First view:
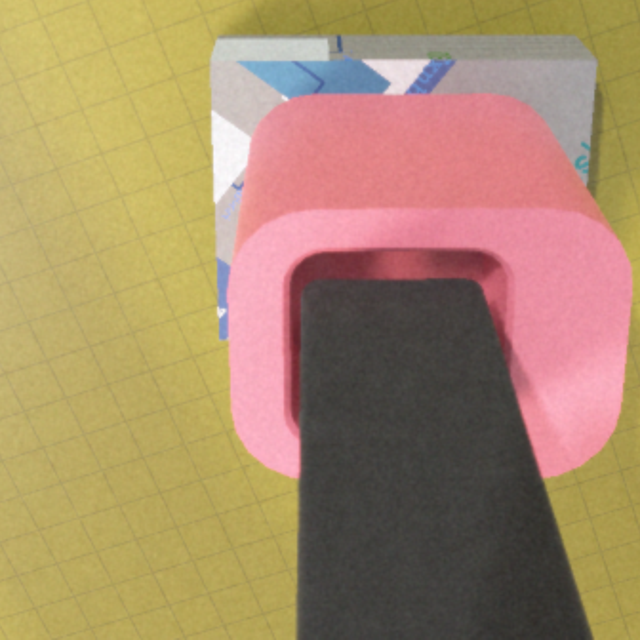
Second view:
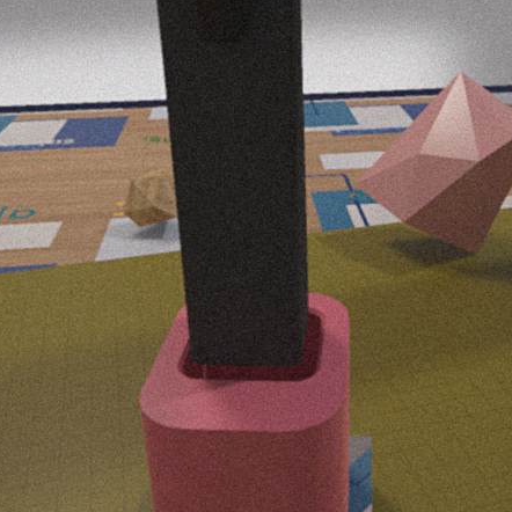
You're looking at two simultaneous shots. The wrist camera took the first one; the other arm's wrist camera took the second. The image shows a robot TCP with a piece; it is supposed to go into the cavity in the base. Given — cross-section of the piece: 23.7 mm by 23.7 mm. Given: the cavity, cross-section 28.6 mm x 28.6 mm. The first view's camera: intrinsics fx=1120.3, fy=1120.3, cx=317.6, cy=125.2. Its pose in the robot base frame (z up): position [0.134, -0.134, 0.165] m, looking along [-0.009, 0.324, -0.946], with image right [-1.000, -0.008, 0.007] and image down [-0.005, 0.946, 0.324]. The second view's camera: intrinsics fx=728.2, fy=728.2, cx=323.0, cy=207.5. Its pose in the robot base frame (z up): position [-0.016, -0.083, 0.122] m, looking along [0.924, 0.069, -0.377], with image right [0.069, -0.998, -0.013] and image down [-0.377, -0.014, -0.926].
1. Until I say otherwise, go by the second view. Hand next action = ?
It's lined up and straight, so slide it straight in.
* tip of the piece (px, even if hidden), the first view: (390, 356)
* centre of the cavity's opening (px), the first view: (397, 351)
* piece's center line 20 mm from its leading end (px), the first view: (402, 446)
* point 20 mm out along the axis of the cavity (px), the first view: (410, 440)
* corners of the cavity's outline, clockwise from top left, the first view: (288, 254), (511, 253), (499, 443), (290, 444)
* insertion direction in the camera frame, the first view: [-0.01, -0.32, 0.95]
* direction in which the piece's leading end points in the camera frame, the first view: [-0.01, -0.32, 0.95]
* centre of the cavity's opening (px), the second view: (255, 340)
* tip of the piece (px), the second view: (253, 337)
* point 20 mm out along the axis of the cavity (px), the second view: (250, 259)
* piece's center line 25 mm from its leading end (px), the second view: (247, 235)
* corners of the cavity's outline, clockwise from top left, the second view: (205, 306), (323, 308), (314, 379), (176, 376)
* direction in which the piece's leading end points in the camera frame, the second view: [0.01, 0.93, 0.38]
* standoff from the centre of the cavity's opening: 0 mm
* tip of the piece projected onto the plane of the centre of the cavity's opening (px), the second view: (253, 337)
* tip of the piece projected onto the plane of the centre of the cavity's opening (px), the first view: (390, 355)
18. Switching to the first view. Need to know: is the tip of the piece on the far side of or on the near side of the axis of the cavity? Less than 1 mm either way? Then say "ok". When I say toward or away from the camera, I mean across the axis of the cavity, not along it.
ok
